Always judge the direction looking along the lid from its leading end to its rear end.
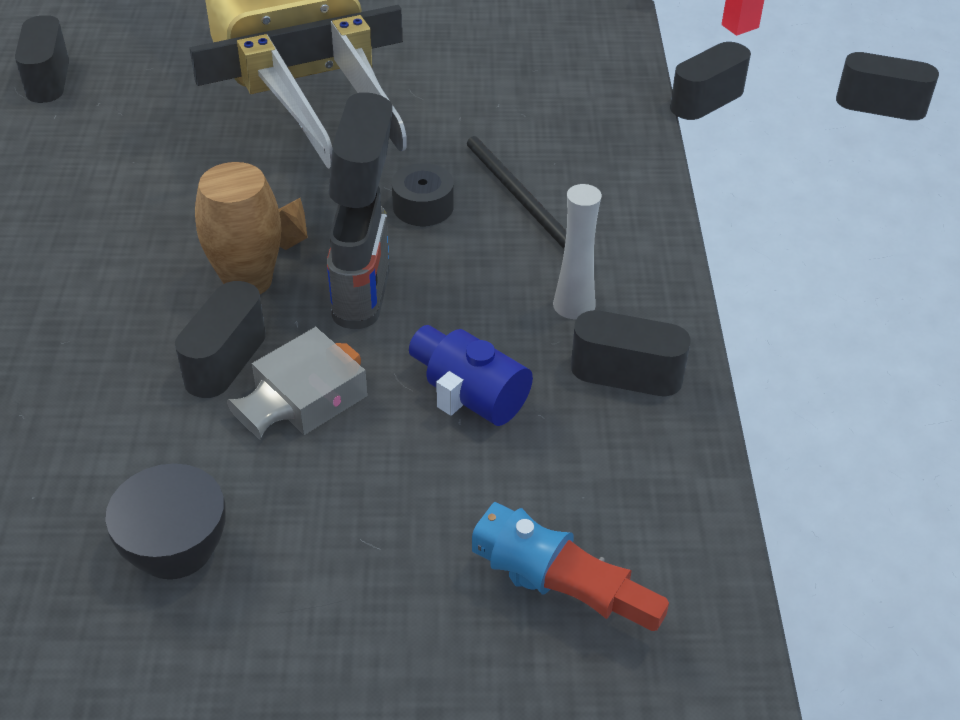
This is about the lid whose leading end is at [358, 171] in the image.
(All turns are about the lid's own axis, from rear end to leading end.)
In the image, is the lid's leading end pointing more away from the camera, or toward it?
away
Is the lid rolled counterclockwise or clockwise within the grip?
counterclockwise
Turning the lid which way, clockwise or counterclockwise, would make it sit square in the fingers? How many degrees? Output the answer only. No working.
clockwise, 31 degrees
